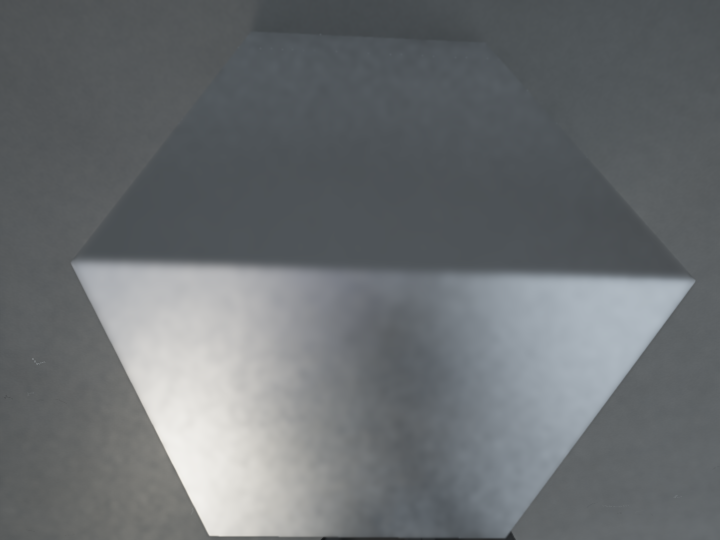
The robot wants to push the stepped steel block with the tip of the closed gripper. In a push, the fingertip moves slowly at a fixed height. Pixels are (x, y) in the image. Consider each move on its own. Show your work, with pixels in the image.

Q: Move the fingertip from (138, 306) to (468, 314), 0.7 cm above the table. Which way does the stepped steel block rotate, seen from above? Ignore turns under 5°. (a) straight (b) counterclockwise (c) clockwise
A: Center of mass: (360, 293)
Looking along the push, its line passes 2.7 cm right of the center of mass.
Pushing on the right turns it counterclockwise.
Answer: b

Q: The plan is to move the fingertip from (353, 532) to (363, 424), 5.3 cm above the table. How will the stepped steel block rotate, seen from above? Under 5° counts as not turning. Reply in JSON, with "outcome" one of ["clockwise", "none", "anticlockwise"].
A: Center of mass: (360, 293)
The line of the push goes through the center of mass.
That leaves almost no lever to turn it.
Answer: {"outcome": "none"}

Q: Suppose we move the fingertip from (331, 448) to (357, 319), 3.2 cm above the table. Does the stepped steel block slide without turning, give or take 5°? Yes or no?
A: Center of mass: (360, 293)
The line of the push goes through the center of mass.
That leaves almost no lever to turn it.
Answer: Yes
